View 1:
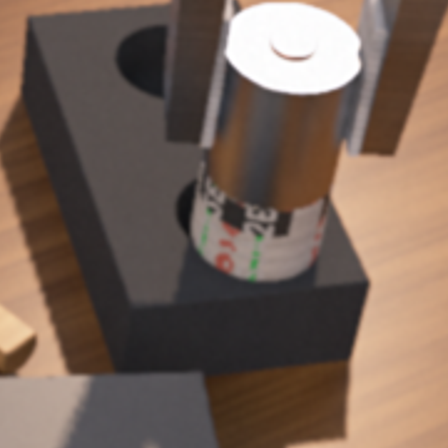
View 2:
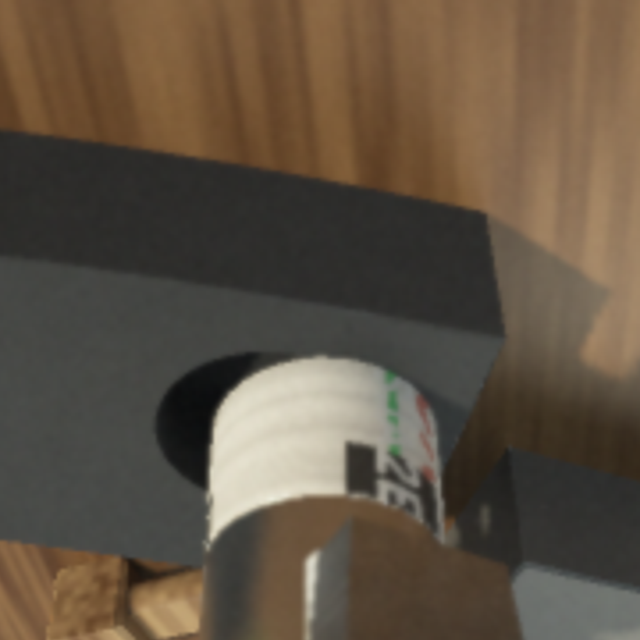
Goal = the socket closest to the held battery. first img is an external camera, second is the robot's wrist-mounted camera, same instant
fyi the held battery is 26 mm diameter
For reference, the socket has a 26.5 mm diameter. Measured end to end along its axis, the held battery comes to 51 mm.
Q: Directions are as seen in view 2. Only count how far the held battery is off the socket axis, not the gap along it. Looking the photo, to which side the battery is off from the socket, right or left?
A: Right
